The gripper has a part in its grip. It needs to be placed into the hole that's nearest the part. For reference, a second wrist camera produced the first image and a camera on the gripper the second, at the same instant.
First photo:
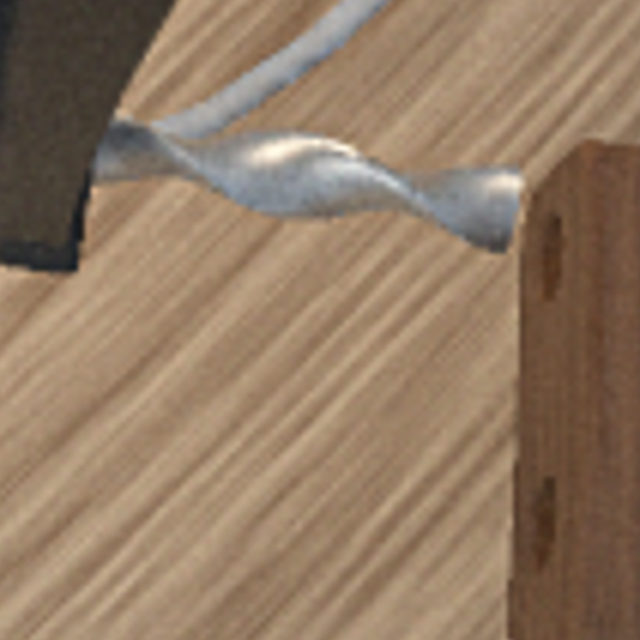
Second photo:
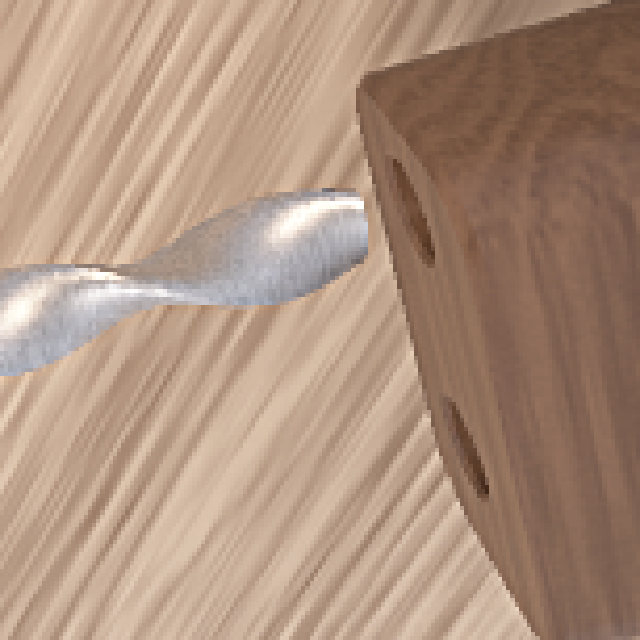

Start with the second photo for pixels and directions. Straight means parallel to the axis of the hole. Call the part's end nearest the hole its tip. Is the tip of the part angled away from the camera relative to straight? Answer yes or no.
yes
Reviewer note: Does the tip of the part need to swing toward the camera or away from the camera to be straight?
The tip needs to swing 5° toward the camera.
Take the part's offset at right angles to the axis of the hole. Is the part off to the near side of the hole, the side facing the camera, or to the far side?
near
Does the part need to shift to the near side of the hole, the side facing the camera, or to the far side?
far
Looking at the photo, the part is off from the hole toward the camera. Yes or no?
Yes
